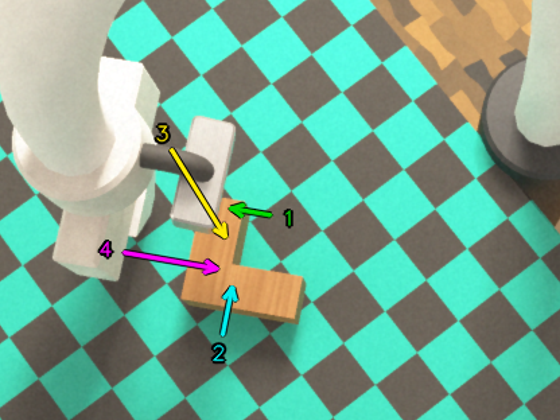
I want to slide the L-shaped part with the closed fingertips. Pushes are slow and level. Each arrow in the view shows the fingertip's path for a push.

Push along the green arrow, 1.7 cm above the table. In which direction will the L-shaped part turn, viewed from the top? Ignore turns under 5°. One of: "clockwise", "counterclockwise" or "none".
counterclockwise
